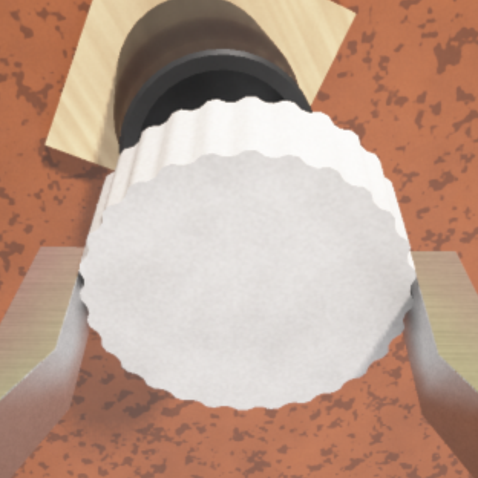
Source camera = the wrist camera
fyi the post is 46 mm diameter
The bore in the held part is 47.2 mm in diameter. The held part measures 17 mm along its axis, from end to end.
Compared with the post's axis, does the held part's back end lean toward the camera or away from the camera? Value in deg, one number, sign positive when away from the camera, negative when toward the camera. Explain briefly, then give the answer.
Leading end at [246, 238]
10 mm back along its center line: [246, 273]
If it were straight, that would be at [254, 265]
The difference has a component of 6.3 px away from the camera
At about 5.27 px/mm, that's 6.3 / 5.27 = 1.2 mm
Its back end leans asin(1.2 / 10) = 7° that way, so its leading end points toward the camera
Final answer: 7

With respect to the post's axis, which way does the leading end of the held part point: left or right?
Right
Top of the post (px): [220, 154]
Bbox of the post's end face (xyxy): [123, 54, 314, 240]
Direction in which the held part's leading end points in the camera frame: [0.03, -0.65, 0.76]
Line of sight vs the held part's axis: 35°
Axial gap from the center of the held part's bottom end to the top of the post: 43.7 mm
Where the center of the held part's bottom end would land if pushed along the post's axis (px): [220, 155]
